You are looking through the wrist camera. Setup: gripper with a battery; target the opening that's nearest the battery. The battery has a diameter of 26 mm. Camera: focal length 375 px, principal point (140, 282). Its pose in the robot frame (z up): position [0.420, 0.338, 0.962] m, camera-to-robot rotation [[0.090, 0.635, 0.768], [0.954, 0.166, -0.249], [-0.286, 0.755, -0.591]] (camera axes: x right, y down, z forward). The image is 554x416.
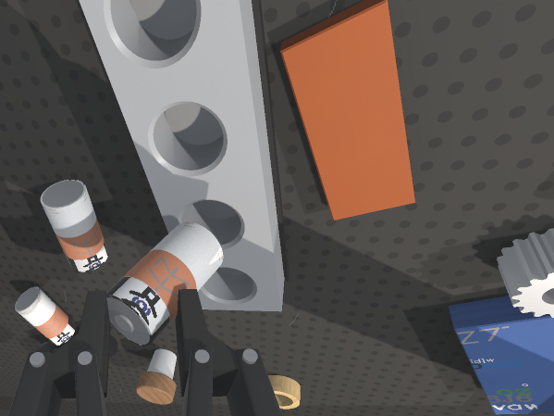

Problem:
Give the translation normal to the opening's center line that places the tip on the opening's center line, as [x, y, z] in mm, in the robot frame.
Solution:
[-2.6, 3.4, 0.0]
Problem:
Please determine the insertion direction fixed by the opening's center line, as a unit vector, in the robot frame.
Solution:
[0.00, 0.00, -1.00]
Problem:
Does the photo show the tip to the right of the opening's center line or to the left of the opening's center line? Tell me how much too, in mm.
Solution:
left, 3 mm
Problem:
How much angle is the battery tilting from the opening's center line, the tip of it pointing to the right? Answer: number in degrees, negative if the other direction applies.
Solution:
22
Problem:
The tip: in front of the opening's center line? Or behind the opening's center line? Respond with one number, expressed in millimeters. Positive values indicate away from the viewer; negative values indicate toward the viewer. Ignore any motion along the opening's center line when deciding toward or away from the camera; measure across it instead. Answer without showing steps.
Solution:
3
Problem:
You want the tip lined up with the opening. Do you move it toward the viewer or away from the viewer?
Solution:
toward
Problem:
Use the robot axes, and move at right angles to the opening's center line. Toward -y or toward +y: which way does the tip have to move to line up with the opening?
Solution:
+y
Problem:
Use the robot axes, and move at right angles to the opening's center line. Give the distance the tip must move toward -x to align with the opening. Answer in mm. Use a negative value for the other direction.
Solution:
3
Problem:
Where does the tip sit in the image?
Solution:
(197, 246)
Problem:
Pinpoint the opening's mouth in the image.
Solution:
(210, 226)
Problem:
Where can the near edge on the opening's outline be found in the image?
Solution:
(216, 203)
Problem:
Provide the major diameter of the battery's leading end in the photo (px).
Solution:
59 px
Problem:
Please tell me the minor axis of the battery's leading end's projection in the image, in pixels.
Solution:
37 px
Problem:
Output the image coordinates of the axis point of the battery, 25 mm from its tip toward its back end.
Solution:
(164, 281)
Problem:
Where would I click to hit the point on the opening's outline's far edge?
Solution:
(204, 246)
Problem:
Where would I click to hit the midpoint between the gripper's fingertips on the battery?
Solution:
(142, 307)
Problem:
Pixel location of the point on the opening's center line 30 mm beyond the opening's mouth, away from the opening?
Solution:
(197, 275)
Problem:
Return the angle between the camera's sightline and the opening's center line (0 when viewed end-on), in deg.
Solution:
43°
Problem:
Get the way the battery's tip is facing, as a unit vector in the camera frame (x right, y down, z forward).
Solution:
[0.62, -0.61, 0.48]
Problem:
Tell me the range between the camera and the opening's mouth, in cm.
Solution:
17.5 cm
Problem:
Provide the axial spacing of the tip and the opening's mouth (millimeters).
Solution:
11 mm
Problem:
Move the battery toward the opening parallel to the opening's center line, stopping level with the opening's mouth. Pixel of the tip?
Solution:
(202, 229)
